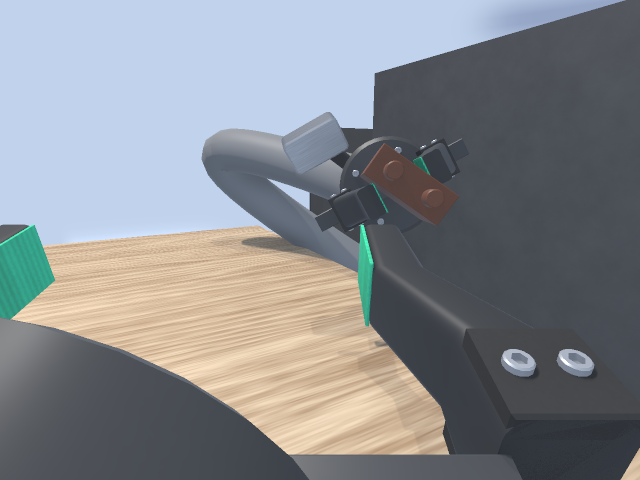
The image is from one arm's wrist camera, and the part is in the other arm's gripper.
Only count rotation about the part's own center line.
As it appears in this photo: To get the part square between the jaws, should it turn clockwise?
yes
